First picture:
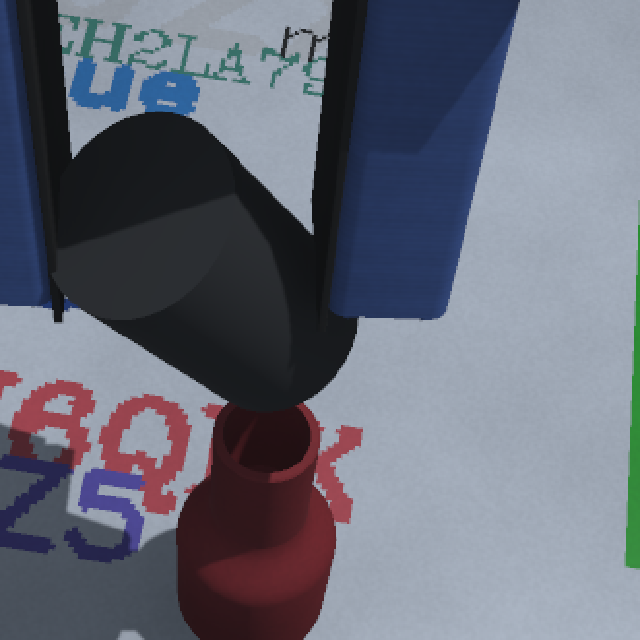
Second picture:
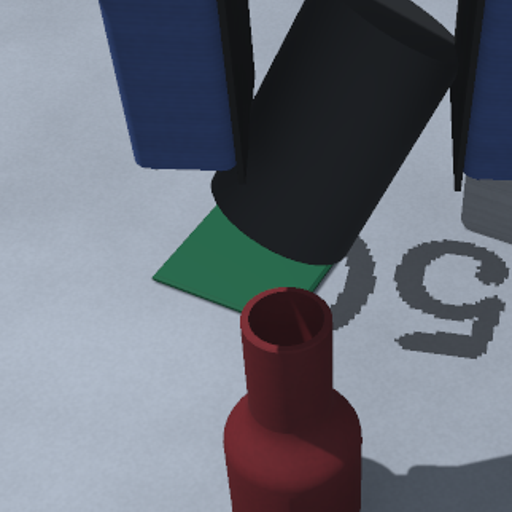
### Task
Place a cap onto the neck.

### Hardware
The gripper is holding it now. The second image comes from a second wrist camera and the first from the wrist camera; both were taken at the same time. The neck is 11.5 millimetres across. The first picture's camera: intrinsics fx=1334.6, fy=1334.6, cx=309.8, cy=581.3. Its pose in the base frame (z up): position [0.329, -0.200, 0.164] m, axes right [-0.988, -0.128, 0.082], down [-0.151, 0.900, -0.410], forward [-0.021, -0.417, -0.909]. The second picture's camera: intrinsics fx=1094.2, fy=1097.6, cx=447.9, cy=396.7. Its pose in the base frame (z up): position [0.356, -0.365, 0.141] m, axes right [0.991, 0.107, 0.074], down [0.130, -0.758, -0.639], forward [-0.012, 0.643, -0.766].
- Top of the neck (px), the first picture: [267, 434]
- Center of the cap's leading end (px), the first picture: [276, 326]
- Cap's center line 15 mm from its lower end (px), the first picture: [202, 267]
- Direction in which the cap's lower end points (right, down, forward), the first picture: [0.39, 0.16, 0.91]
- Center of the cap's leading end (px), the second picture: [279, 218]
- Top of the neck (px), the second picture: [286, 318]
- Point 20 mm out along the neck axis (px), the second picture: [279, 192]
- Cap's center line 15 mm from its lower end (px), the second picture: [343, 105]
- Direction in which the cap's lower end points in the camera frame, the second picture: [-0.52, 0.71, 0.48]
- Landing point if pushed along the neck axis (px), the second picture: [286, 326]
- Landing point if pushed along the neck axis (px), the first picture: [266, 422]
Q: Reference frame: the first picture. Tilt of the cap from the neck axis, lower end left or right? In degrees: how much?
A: 26° right
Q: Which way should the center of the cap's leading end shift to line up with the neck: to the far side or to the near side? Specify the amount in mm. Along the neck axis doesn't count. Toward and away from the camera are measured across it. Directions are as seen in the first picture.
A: 1.4 mm to the near side
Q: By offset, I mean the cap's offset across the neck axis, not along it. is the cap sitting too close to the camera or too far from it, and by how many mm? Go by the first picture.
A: too far from the camera, 1.4 mm
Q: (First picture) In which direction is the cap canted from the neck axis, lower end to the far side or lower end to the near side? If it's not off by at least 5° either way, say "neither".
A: Far side
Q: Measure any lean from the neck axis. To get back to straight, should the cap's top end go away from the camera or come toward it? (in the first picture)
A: Away
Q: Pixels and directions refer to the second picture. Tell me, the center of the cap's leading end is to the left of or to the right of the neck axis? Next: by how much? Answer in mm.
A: 0.1 mm left
